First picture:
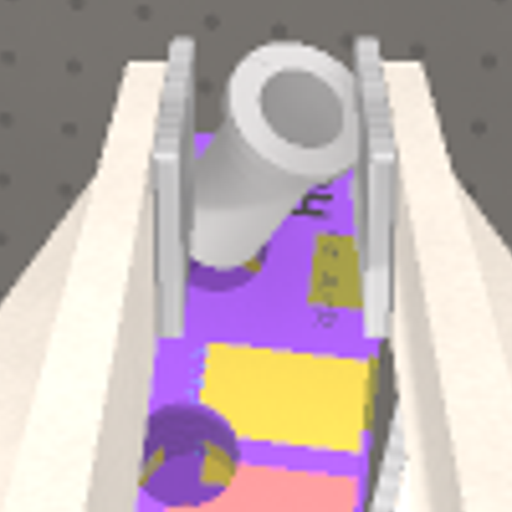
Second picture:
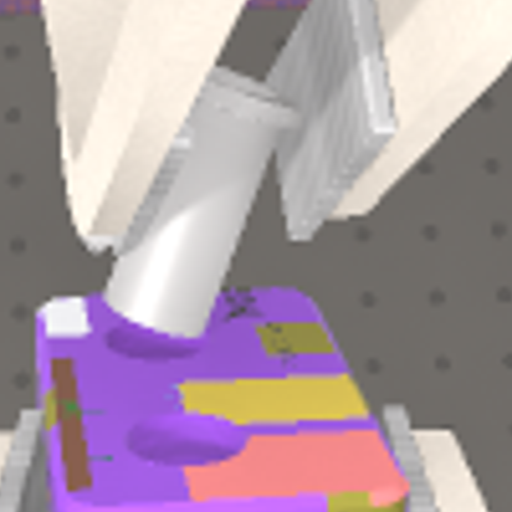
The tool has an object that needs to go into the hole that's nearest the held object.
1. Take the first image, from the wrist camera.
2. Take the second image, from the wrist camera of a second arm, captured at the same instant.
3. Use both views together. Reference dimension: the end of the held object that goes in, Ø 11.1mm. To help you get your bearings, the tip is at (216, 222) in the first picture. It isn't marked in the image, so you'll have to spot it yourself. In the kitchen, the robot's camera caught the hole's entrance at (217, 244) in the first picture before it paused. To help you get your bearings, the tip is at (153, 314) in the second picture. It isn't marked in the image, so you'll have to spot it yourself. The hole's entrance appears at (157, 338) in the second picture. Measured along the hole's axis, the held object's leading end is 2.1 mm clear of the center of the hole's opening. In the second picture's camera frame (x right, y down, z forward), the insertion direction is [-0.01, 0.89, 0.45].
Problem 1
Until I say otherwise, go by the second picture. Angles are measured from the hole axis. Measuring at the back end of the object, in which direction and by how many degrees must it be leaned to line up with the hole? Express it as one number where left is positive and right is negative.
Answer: +20°
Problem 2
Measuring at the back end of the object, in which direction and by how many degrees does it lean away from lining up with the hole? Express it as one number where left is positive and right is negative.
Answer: -20°
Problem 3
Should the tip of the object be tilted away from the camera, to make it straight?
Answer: Yes
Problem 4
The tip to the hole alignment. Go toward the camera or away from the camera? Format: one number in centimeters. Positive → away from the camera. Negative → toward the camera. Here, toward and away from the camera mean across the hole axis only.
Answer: -0.2
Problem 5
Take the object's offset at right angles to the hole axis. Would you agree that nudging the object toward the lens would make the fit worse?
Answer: No
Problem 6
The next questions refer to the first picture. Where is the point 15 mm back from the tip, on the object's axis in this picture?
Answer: (264, 158)
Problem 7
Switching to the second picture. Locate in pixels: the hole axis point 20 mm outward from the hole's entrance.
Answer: (156, 153)
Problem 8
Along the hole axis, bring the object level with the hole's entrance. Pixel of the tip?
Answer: (153, 333)
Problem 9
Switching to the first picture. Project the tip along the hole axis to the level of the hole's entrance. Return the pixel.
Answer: (217, 230)
